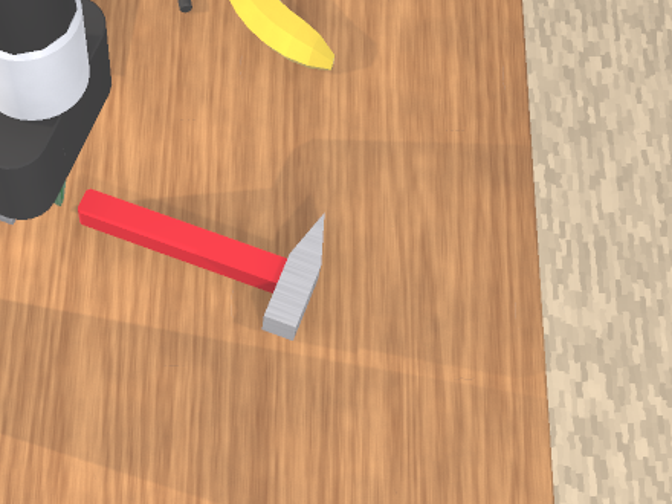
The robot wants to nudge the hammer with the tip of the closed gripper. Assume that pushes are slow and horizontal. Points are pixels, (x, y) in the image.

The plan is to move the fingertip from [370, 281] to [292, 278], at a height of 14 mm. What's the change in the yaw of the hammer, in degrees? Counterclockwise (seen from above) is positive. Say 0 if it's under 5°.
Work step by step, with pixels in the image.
In the image, it goes mostly left.
The center of mass is at [284, 279].
The push's line passes through the center of mass.
Pushing left, through the center of mass, slides it with almost no turn.
Answer: 0
